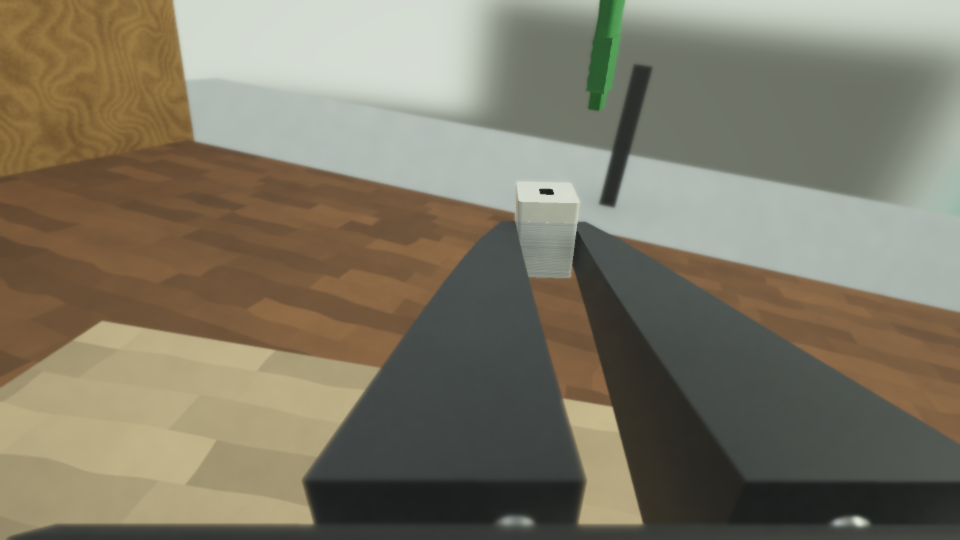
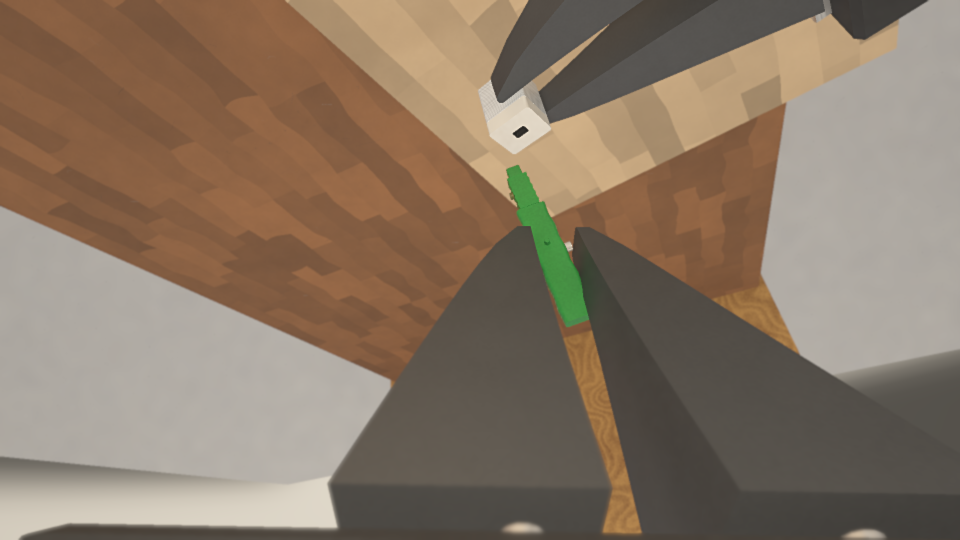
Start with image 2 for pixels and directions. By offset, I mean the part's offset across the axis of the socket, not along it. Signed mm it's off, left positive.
6.5 mm
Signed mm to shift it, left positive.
-6.5 mm
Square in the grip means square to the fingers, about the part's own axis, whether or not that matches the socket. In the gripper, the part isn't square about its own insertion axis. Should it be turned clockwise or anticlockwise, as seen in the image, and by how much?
clockwise, 11.8°
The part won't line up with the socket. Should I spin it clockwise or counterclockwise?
Spin it 29.1° counterclockwise.
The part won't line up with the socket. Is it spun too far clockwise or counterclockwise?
It's spun 29.1° too far clockwise.
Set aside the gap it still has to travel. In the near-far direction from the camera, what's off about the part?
It's too near the camera.
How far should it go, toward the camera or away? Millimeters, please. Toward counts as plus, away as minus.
-10.0 mm
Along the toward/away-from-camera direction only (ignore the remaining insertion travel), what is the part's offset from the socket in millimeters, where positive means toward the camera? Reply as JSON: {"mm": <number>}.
{"mm": 10.0}
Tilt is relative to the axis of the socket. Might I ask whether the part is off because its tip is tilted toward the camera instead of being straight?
No
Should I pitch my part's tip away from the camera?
No.
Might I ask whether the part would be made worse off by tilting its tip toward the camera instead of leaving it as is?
No
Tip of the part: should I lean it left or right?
Right.
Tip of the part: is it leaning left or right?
Left.
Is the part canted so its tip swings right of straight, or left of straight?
Left
